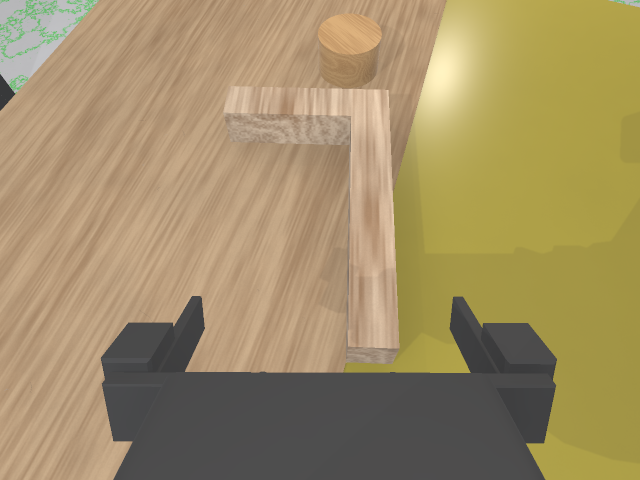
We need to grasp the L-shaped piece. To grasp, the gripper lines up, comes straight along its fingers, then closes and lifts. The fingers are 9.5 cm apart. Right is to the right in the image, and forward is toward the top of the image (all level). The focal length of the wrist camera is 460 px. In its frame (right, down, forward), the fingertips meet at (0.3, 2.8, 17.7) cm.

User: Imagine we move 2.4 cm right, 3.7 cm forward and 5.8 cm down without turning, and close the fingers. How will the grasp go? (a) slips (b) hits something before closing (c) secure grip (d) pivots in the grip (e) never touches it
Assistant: c

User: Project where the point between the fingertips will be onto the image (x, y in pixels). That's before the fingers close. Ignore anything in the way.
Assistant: (370, 285)

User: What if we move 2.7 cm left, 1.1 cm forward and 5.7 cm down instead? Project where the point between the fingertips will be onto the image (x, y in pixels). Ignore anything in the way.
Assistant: (271, 332)

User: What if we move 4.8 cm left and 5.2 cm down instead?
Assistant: (226, 351)
